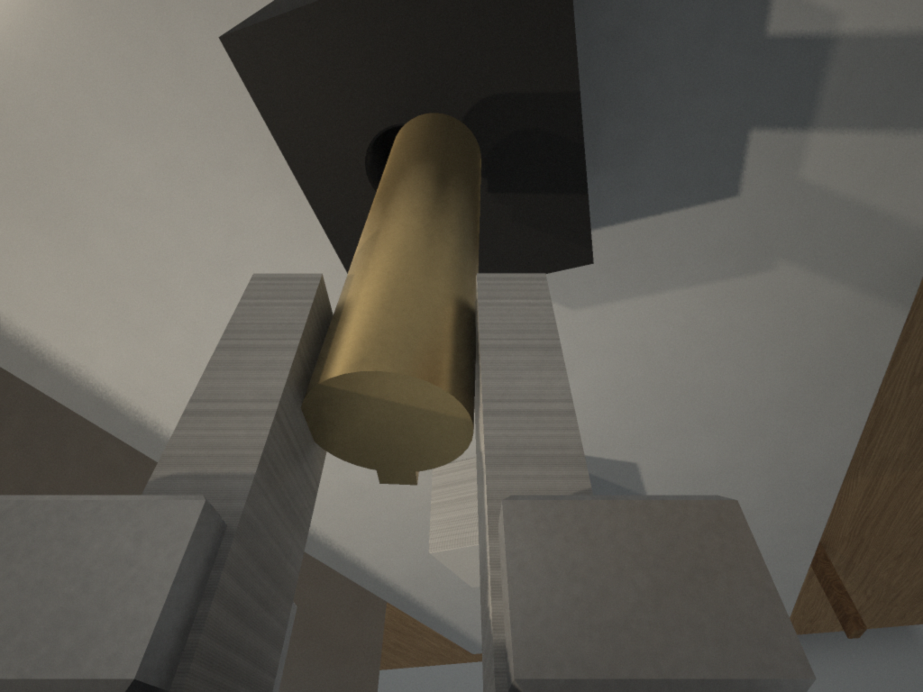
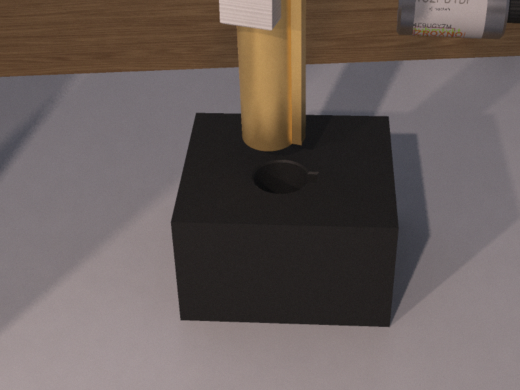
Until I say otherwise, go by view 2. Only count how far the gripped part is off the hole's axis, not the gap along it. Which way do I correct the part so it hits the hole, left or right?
right

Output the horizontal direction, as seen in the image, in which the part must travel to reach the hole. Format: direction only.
right

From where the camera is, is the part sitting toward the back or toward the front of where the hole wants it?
back

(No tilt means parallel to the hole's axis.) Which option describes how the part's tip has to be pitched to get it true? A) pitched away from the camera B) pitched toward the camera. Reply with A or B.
B

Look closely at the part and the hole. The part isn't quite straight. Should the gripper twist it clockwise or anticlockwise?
anticlockwise

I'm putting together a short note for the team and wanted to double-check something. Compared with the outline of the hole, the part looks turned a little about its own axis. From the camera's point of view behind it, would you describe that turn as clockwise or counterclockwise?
Clockwise

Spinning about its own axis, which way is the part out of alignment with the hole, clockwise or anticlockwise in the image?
It's out clockwise.
